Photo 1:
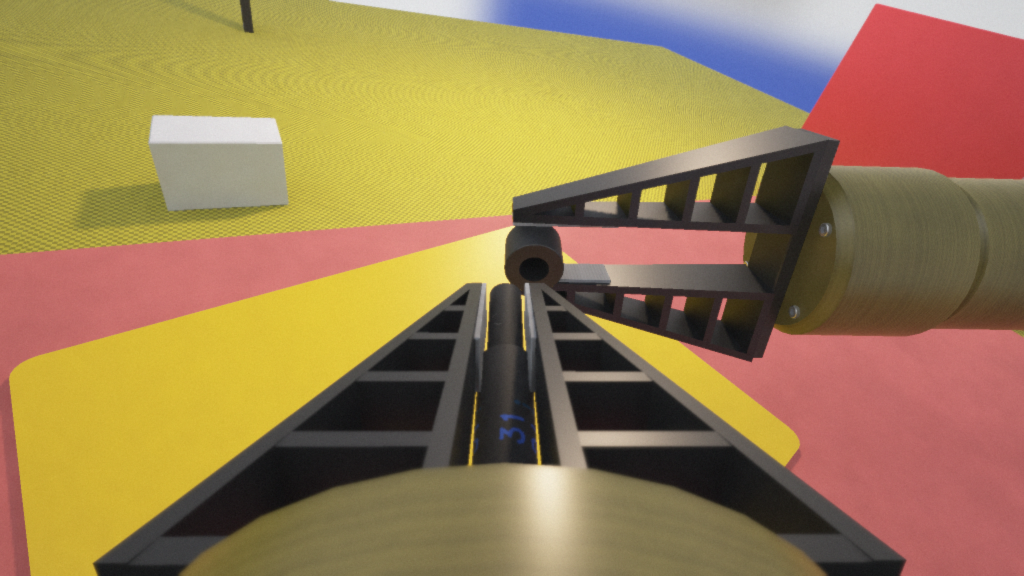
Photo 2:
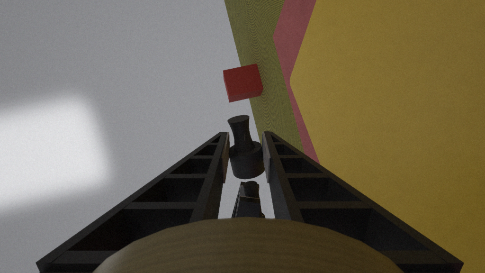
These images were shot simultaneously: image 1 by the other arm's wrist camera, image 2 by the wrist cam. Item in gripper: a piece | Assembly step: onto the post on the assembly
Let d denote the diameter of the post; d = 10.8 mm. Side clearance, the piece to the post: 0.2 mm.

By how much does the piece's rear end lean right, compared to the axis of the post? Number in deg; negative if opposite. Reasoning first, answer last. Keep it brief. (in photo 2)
Leading end at [249, 170]
30 mm back along its center line: [240, 129]
If it were straight, that would be at [242, 128]
The difference has a component of 1.9 px left
At about 1.58 px/mm, that's 1.9 / 1.58 = 1.2 mm
Its rear end leans asin(1.2 / 30) = 2° that way, so its leading end points right
Final answer: -2
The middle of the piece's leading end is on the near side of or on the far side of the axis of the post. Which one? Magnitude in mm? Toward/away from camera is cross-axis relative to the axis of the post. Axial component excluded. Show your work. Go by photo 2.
Photo 2: leading end at [249, 170], post at [250, 184]
Photo 1: leading end at [534, 269], post at [505, 295]
Let g be the gap along the axis, d the offset away from photo 2's camera, and s the offset to the right in photo 2
s ≈ 0.9 mm
In photo 2 it looks 9.7 mm out along the axis: 0.84 g + 0.54 d = 9.7
In photo 1 it looks 10.6 mm across the axis (right is positive): -1.0 d - 0.09 s = 10.6
Solving: g = 18.4 mm, d = -10.7 mm
Final answer: 10.7 mm to the near side
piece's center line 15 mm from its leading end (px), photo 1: [533, 247]
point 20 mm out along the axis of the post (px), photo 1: [505, 262]
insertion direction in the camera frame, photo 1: [0.01, 0.60, -0.80]
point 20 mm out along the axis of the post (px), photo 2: [246, 161]
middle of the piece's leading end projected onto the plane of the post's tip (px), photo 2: [252, 192]
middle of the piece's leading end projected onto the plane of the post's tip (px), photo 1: [536, 300]
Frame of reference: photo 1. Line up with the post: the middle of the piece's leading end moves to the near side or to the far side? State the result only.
near side
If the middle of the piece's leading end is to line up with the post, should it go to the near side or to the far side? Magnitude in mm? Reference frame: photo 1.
2.4 mm to the near side
